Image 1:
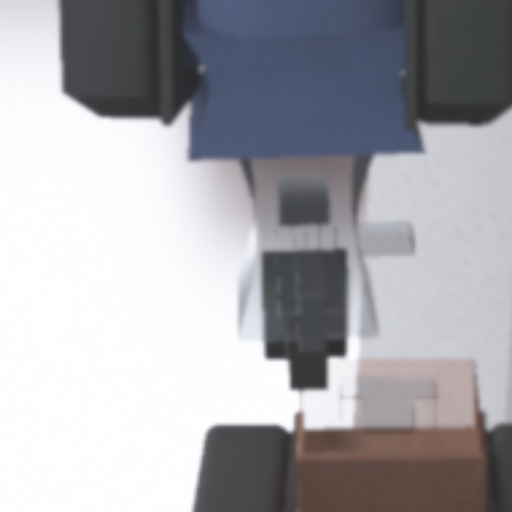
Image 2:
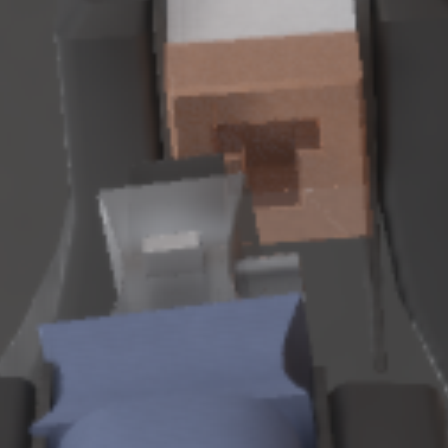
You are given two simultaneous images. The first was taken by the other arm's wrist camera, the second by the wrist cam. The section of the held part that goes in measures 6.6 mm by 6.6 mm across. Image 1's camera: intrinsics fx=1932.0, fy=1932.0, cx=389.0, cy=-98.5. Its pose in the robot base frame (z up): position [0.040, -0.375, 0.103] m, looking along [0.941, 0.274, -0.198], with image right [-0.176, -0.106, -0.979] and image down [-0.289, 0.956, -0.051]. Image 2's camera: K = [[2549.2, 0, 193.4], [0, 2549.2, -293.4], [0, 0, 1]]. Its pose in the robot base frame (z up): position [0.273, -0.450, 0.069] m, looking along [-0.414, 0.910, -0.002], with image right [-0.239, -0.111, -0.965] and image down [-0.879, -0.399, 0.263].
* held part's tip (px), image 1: (307, 369)
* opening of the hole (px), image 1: (389, 403)
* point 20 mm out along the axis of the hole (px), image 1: (389, 163)
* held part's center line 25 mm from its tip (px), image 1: (302, 62)
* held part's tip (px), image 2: (183, 194)
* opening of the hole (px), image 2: (270, 167)
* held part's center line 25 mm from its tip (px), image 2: (184, 437)
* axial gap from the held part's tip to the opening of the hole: 2.9 mm
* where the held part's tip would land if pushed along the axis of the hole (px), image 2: (183, 171)
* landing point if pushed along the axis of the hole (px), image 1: (307, 402)
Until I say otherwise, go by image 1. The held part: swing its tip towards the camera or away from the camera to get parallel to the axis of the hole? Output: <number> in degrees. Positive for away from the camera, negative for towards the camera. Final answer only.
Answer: 0
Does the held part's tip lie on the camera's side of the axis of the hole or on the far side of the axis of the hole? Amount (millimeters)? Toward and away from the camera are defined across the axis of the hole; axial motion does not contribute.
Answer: far side, 0.2 mm
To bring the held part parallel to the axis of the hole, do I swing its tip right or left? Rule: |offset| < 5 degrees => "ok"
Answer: ok
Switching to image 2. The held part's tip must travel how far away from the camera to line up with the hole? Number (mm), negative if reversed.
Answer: -0.1
